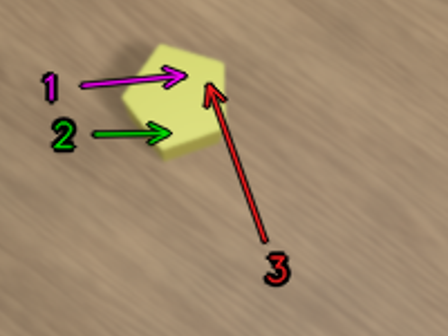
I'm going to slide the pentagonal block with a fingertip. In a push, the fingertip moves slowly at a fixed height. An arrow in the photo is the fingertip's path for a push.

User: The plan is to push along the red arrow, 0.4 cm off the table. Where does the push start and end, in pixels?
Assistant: From (265, 241) to (209, 85)

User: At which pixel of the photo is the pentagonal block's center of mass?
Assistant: (178, 106)

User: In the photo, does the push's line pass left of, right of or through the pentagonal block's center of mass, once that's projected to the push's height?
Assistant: Right of it

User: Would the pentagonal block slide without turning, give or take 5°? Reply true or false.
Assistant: false
